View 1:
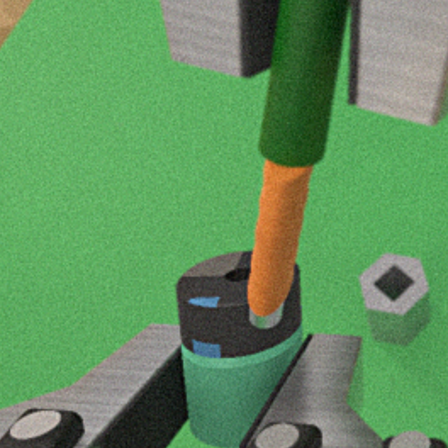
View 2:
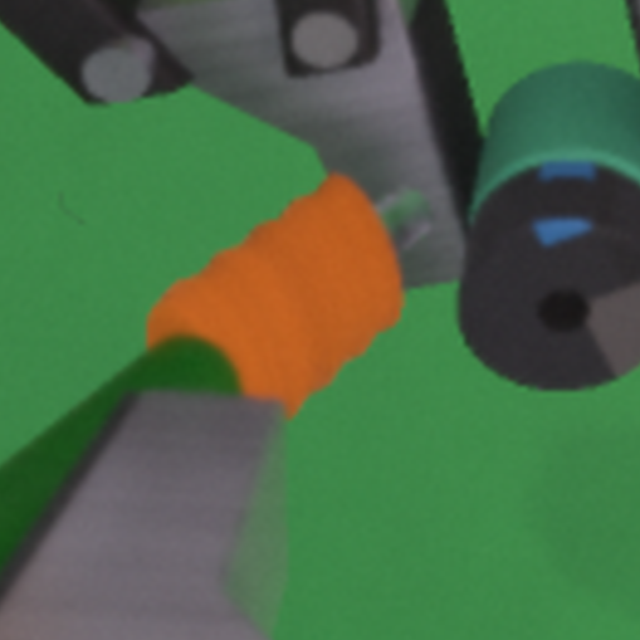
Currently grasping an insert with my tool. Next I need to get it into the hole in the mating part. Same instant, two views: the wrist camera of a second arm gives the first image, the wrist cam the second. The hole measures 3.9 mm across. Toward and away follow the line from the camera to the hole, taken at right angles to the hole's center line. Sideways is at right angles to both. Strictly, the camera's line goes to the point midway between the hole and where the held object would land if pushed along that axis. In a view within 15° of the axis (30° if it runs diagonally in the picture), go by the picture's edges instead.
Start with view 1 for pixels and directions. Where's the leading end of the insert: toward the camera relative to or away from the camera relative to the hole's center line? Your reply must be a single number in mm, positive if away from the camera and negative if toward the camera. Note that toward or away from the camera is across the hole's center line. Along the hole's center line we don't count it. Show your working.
View 1: tip at [265, 316], hole at [239, 274]
View 2: tip at [409, 212], hole at [563, 311]
Let g be the gap along the axis, d the offset away from view 1's camera, and s the offset to the right in view 1
s ≈ 2.7 mm
In view 1 it looks -5.6 mm out along the axis: 0.89 g + 0.46 d - 0.01 s = -5.6
In view 2 it looks -11.4 mm across the axis (right is positive): 0.66 d - 0.75 s = -11.4
Solving: g = 1.1 mm, d = -14.2 mm
=> -14.2
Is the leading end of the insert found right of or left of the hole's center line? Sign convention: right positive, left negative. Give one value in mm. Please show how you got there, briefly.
Tip at [265, 316], hole at [239, 274]
Gap along the axis ≈ 1.1 mm
Pushed straight in, it lands at [265, 324]
Its miss has a component of 22.4 px right
Scale that way ≈ 8.41 px/mm
Offset = 22.4 / 8.41 = 2.7 mm
=> +2.7
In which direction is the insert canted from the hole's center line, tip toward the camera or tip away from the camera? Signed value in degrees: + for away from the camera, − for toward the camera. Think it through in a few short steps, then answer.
If it were straight, the insert would be seen about 59° from end-on
It's seen about 38° from end-on
Its back end leans 59 - 38 = 21° toward the camera, so its tip points away from the camera
=> +21
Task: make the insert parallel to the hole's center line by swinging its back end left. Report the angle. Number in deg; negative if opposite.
+7
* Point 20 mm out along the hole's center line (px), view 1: [229, 138]
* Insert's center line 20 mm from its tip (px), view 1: [284, 198]
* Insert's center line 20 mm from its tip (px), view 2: [257, 333]
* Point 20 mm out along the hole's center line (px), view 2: [544, 508]
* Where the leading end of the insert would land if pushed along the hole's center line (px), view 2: [411, 203]
